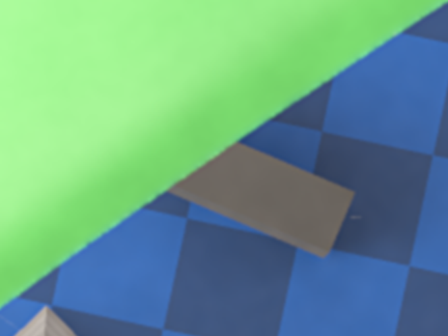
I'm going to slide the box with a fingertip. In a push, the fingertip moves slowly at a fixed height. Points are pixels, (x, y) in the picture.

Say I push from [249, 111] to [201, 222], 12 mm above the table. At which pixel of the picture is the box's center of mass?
[256, 190]

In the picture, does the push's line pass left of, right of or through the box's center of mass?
Left of it

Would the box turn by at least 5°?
Yes
